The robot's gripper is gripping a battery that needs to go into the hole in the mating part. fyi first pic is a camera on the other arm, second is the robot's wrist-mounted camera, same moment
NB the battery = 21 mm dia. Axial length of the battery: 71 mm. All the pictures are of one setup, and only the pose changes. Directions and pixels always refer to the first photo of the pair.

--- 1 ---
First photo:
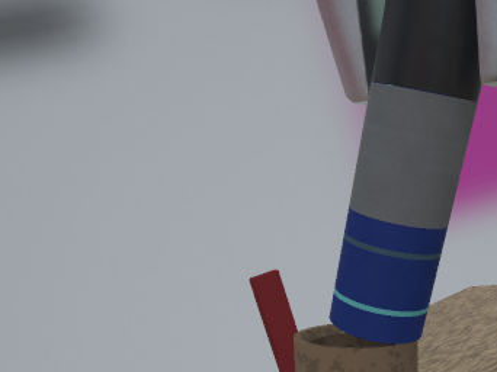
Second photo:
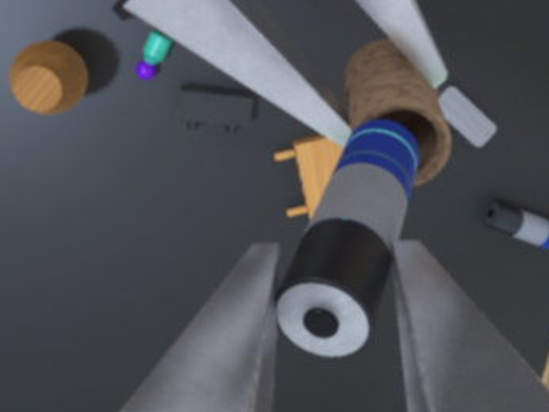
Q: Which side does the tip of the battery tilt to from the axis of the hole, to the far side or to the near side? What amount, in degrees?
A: 8° to the far side

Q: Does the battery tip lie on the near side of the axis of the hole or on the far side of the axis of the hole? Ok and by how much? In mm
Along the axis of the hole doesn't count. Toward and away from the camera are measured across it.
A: 3 mm to the near side

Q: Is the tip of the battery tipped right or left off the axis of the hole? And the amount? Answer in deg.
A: 12° left
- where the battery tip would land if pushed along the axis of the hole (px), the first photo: (375, 337)

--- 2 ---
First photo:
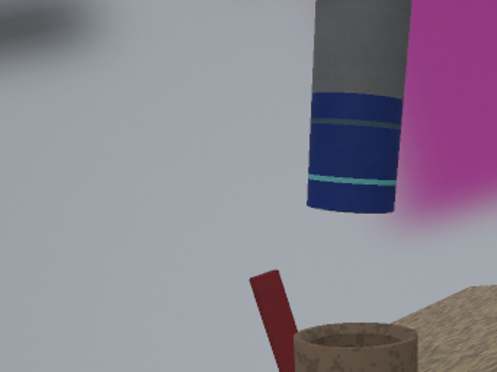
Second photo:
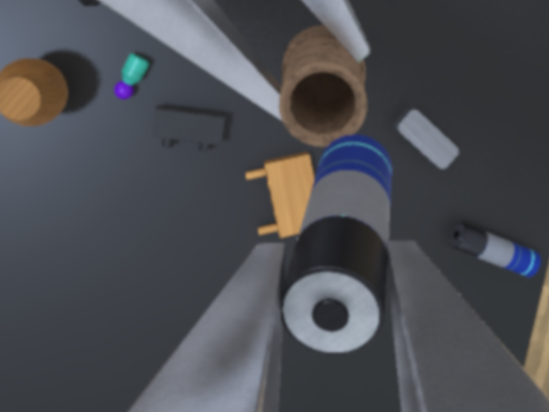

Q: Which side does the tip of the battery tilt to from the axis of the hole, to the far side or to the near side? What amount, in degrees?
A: 4° to the far side

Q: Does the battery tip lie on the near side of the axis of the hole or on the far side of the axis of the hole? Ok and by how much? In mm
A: 14 mm to the far side

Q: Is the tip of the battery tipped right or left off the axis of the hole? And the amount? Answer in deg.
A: 5° left
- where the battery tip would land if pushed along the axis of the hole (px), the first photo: (352, 322)
